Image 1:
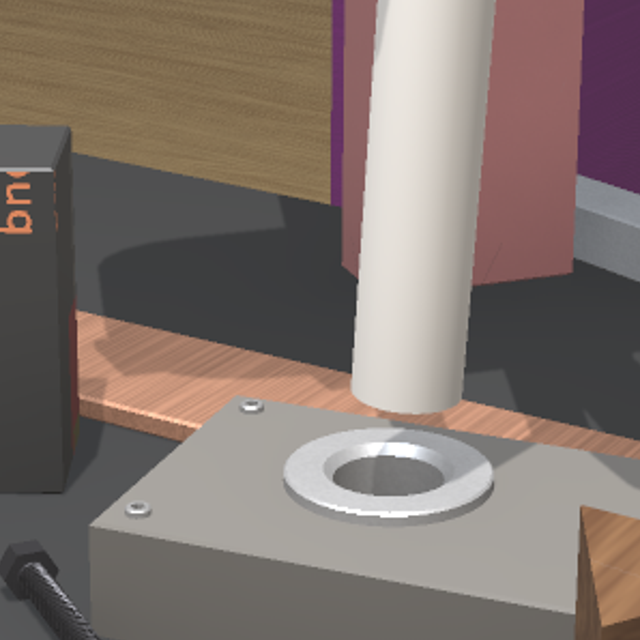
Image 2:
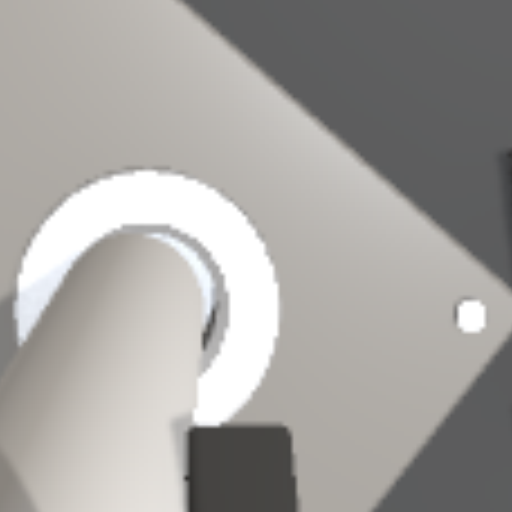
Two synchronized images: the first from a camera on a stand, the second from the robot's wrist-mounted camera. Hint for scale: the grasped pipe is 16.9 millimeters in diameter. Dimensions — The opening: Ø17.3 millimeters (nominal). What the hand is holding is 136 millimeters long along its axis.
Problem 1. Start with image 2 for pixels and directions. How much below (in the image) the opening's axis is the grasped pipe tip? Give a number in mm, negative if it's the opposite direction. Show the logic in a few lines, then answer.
Leading end at [131, 310], opening at [146, 308]
Gap along the axis ≈ 13.5 mm
Pushed straight in, it lands at [132, 288]
Its miss has a component of 20.1 px toward the top of the picture
Scale that way ≈ 8.62 px/mm
Offset = 20.1 / 8.62 = 2.3 mm
So: -2.3

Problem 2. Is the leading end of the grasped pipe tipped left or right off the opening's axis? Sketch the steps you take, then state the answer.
Leading end at [131, 310]
50 mm back along its center line: [98, 407]
If it were straight, that would be at [125, 423]
The difference has a component of 26.8 px left
At about 11.54 px/mm, that's 26.8 / 11.54 = 2.3 mm
Its rear end leans asin(2.3 / 50) = 3° that way, so its leading end points right
So: right
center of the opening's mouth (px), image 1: [388, 468]
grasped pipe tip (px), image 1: [406, 391]
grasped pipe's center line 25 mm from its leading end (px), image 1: [418, 236]
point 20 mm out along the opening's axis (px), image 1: [390, 348]
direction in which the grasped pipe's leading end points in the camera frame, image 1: [-0.06, 0.94, 0.33]
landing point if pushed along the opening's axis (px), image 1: [404, 473]
